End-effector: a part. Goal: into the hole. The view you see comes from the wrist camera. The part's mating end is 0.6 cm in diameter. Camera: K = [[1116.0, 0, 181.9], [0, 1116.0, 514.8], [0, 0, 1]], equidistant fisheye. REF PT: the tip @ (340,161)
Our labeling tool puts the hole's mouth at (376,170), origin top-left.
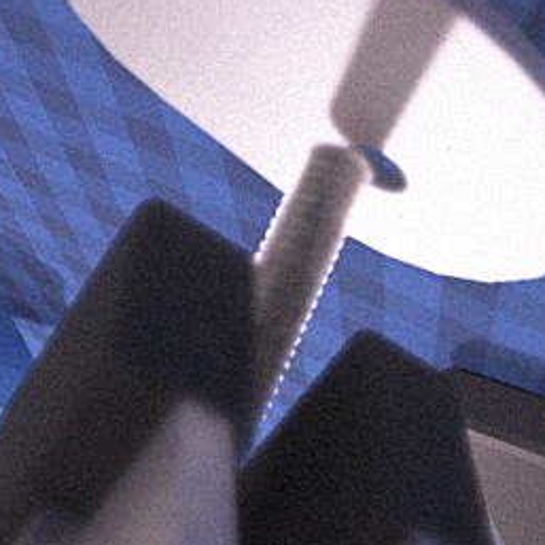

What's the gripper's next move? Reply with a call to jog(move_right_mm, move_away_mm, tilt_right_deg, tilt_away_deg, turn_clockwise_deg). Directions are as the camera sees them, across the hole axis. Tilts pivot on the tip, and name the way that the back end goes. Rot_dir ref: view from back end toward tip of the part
jog(3.0, 0.8, -8, 2, 0)
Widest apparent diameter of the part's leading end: 68 px
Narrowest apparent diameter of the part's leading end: 34 px
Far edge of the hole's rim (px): (366,184)
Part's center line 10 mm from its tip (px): (296,256)
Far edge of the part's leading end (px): (331,175)
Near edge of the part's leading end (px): (349,146)
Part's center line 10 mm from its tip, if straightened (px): (281,250)
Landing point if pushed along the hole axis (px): (349,147)
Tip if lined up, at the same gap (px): (367,184)
